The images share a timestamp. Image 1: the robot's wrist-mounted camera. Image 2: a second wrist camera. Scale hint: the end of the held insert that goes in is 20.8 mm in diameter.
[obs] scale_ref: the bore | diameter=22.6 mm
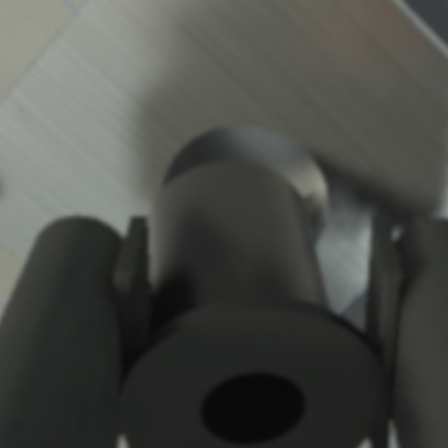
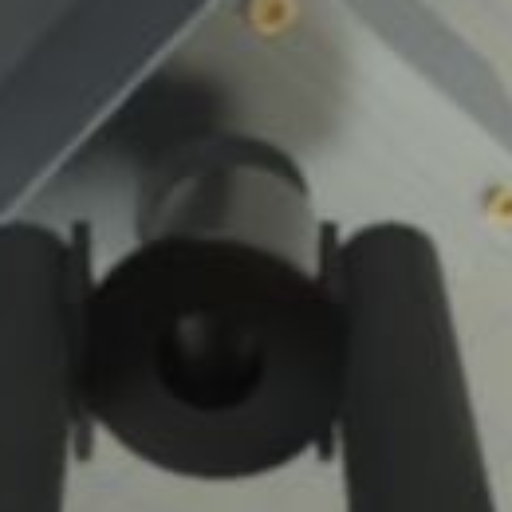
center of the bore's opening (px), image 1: (244, 205)
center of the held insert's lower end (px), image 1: (227, 228)
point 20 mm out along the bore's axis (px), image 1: (222, 274)
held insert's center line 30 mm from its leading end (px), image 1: (252, 403)
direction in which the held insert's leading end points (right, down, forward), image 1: [-0.10, -0.64, 0.76]
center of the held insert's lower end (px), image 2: (238, 245)
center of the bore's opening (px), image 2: (221, 211)
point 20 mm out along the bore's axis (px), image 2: (241, 309)
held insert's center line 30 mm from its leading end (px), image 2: (210, 359)
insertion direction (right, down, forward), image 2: [-0.11, -0.61, 0.79]
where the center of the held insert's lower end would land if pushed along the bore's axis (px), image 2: (230, 210)
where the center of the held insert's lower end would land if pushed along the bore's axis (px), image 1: (235, 205)
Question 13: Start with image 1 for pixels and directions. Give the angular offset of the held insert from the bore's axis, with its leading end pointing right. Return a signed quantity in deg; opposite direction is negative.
-15.8
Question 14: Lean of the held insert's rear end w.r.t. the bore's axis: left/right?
right
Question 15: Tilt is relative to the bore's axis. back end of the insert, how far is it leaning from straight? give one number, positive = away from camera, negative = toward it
+8.7°
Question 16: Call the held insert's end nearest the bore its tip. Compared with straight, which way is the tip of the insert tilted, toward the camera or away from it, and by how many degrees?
Toward the camera, 8.7°
